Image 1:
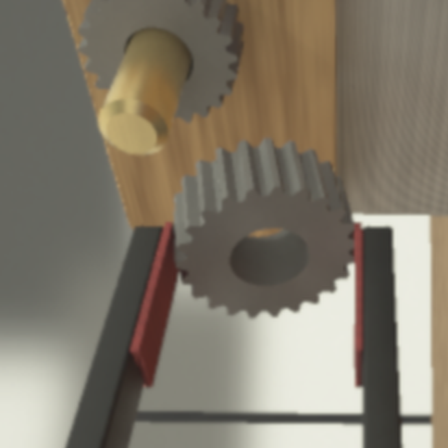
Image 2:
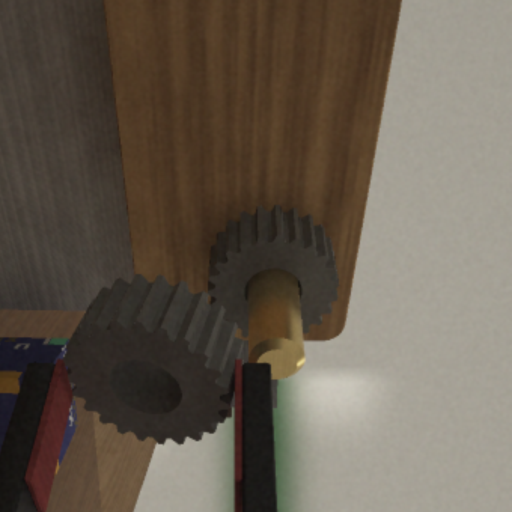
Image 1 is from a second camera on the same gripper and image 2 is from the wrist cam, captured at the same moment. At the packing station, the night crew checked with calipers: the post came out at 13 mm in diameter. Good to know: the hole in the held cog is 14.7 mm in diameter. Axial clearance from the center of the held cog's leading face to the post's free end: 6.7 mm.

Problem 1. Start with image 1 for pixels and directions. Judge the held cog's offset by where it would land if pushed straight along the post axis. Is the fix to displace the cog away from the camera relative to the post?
No

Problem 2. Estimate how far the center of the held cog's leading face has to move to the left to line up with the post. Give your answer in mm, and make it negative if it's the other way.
26.9

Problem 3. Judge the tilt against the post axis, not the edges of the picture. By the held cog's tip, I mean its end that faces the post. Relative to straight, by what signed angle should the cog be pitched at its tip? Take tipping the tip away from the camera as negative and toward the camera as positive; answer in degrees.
+4°

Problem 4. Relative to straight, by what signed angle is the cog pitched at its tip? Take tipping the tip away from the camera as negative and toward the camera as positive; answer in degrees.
-4°

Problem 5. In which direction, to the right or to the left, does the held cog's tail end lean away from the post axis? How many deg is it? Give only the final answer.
11° right
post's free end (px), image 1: (131,133)
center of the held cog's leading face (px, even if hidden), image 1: (261,209)
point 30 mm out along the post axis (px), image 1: (90,245)
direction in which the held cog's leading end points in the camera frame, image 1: [-0.21, -0.71, 0.67]
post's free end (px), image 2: (277,364)
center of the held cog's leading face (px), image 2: (165,341)
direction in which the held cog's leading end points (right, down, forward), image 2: [0.21, -0.72, 0.66]
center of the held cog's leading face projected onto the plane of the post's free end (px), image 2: (167,320)
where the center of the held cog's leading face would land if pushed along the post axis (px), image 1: (264,186)

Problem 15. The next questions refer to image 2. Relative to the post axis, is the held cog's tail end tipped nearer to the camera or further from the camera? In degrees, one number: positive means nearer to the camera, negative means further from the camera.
-1
